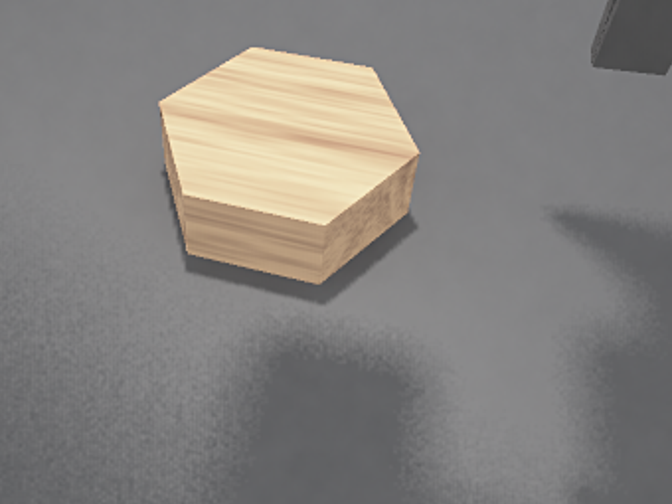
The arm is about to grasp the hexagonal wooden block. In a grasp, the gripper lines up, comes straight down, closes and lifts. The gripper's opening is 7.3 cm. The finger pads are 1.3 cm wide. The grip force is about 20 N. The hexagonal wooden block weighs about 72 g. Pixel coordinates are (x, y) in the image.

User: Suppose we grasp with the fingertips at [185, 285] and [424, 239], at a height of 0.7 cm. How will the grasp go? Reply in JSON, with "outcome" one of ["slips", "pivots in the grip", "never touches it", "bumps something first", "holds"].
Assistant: {"outcome": "slips"}
